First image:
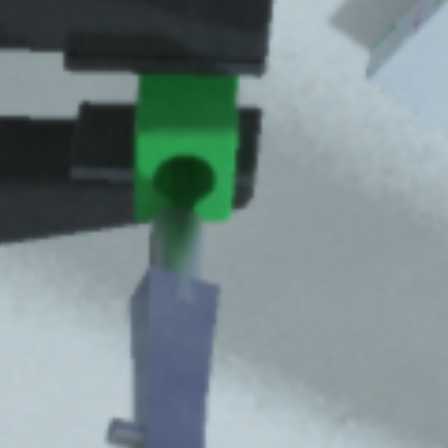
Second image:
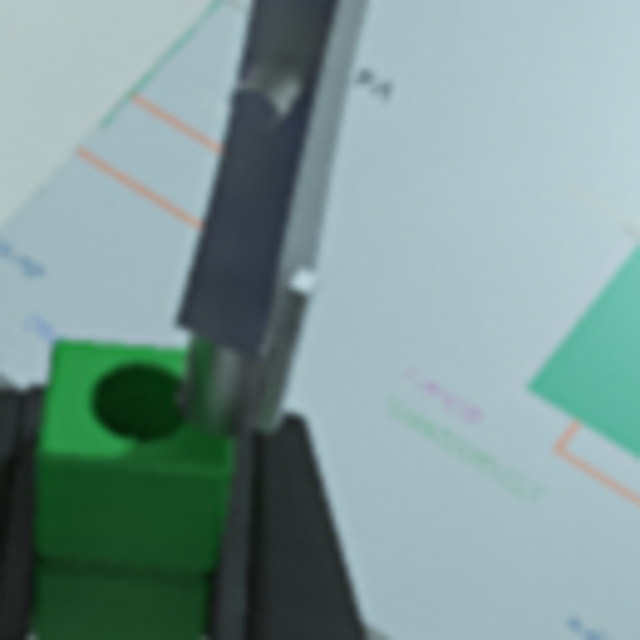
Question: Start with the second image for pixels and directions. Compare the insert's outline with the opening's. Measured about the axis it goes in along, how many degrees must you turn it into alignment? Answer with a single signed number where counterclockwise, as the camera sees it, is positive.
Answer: +22 degrees

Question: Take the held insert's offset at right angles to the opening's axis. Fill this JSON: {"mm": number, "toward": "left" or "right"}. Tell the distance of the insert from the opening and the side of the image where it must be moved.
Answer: {"mm": 4.5, "toward": "left"}

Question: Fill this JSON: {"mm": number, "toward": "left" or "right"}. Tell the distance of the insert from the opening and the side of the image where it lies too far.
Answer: {"mm": 4.5, "toward": "right"}

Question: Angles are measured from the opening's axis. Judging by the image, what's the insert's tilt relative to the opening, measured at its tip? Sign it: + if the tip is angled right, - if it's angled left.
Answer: -3°

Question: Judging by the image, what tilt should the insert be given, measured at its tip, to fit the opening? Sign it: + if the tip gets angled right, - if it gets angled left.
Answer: 3°
